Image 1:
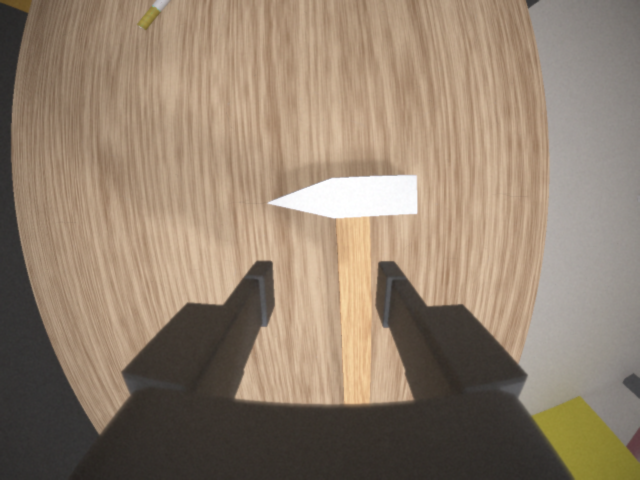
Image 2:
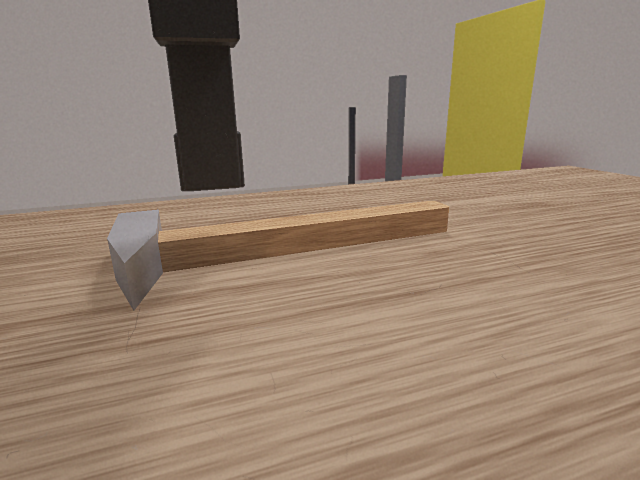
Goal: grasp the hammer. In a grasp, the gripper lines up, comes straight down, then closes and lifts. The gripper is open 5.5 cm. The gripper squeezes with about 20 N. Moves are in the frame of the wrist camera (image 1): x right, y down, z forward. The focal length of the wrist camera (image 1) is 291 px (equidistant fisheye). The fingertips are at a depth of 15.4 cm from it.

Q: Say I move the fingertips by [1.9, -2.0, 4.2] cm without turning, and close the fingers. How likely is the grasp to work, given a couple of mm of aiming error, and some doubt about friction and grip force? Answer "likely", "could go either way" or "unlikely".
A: likely

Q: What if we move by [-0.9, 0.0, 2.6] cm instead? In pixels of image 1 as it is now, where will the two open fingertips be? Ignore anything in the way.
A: [266, 277] and [354, 278]

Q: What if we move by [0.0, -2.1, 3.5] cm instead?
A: [282, 244] and [366, 245]

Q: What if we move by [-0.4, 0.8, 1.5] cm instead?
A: [271, 294] and [364, 294]

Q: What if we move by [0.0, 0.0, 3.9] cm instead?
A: [283, 275] and [365, 275]

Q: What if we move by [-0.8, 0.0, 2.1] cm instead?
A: [266, 278] and [356, 279]

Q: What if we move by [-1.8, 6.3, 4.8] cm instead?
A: [263, 356] and [337, 359]

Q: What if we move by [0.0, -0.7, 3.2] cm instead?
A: [281, 266] and [367, 266]
